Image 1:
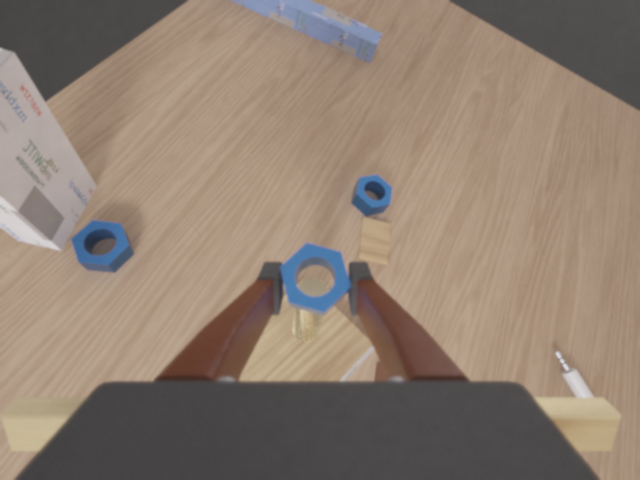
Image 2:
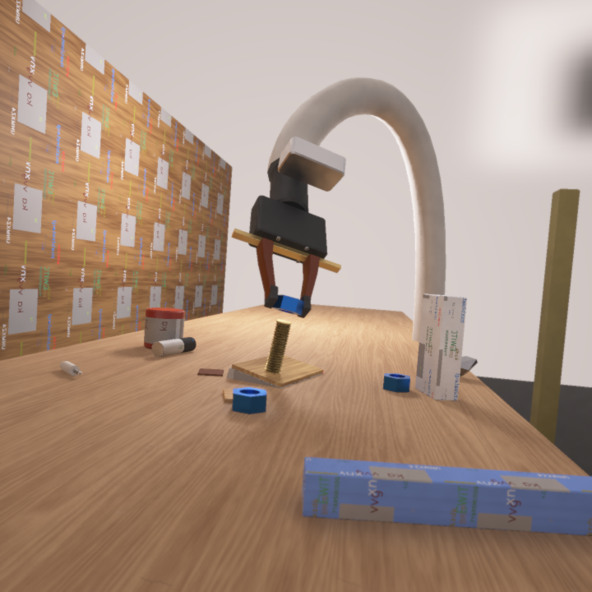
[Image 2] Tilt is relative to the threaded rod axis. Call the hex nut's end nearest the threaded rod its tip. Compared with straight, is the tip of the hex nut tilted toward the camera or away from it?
The tip is tilted 14.5° toward the camera.
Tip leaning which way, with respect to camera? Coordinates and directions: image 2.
Toward the camera.
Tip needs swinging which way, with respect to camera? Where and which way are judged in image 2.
Away from the camera.
